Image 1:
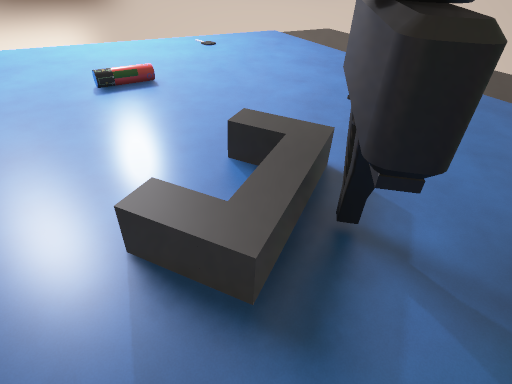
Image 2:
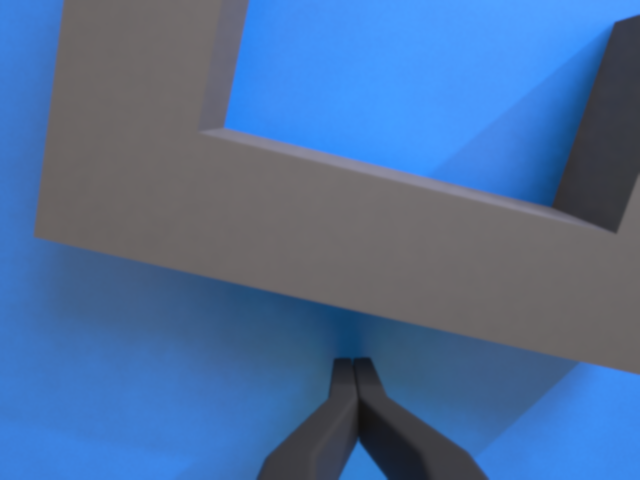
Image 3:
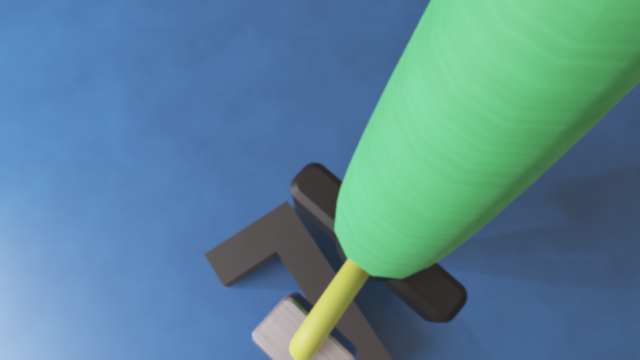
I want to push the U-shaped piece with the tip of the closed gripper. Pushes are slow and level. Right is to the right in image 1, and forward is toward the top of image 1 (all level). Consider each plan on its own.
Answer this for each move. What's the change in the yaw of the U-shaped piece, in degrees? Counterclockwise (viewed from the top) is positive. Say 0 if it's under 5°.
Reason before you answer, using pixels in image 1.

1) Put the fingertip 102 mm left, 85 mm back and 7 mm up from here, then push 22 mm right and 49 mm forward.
Center of mass: [259, 183]
Path: [142, 336] to [212, 246]
Looking along the push, its line passes 1 mm right of the center of mass.
That leaves almost no lever to turn it.
Answer: 0

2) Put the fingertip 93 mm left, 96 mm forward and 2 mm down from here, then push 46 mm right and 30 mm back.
Center of mass: [259, 183]
Path: [214, 142] to [269, 162]
Looking along the push, its line passes 43 mm left of the center of mass.
Pushing on the left turns it clockwise.
Answer: -21

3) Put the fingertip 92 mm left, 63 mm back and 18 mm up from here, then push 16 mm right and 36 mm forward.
Center of mass: [259, 183]
Path: [175, 276] to [221, 221]
Looking along the push, its line passes 1 mm right of the center of mass.
That leaves almost no lever to turn it.
Answer: 0

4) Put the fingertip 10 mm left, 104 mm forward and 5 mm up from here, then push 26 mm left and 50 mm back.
Center of mass: [259, 183]
Path: [309, 135] to [284, 164]
Looking along the push, its line passes 1 mm left of the center of mass.
That leaves almost no lever to turn it.
Answer: 0

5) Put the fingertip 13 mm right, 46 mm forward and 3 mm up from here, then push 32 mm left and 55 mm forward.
Center of mass: [259, 183]
Path: [351, 174] to [299, 138]
Looking along the push, its line passes 72 mm right of the center of mass.
Pushing on the right turns it counterclockwise.
Answer: 16

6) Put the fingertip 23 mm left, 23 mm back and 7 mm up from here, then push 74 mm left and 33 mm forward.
Center of mass: [259, 183]
Path: [318, 233] to [193, 192]
Looking along the push, its line passes 26 mm left of the center of mass.
Pushing on the left turns it clockwise.
Answer: -40

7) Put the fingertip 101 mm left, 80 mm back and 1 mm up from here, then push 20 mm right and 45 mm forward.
Center of mass: [259, 183]
Path: [149, 333] to [210, 253]
Looking along the push, its line passes 1 mm left of the center of mass.
That leaves almost no lever to turn it.
Answer: 0
